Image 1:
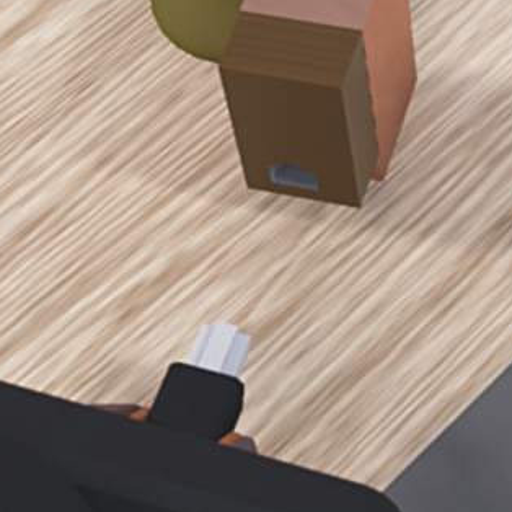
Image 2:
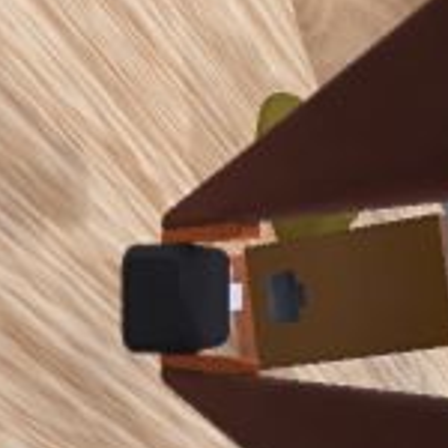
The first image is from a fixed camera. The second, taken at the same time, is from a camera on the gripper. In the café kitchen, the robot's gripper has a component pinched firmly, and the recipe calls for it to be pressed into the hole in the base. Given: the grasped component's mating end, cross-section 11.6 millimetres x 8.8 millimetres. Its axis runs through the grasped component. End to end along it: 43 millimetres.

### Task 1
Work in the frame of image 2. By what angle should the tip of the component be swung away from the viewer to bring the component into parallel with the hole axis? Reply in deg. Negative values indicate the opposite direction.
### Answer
-12
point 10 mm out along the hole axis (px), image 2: (267, 297)

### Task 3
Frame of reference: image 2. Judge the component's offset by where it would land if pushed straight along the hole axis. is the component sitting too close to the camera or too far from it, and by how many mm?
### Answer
too close to the camera, 6.4 mm

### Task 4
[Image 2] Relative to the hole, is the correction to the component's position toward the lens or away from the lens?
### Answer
Away from the lens
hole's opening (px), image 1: (293, 177)
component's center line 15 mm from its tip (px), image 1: (206, 386)
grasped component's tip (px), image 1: (226, 337)
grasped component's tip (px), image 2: (214, 296)
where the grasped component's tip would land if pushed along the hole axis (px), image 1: (290, 162)

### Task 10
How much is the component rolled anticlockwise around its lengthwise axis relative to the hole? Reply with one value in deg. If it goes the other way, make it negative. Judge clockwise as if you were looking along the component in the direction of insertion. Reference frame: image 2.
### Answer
-8

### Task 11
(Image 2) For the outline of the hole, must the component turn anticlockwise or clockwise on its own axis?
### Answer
anticlockwise
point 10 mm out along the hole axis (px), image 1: (281, 209)
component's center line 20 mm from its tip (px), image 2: (188, 297)
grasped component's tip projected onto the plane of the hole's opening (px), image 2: (308, 294)
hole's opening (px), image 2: (283, 297)
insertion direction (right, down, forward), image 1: [0.25, -0.80, 0.54]
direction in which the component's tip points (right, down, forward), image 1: [0.22, -0.68, 0.70]

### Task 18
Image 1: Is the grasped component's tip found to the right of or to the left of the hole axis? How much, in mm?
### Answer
left, 1.9 mm

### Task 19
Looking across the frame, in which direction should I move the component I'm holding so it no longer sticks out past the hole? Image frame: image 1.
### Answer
To the right.
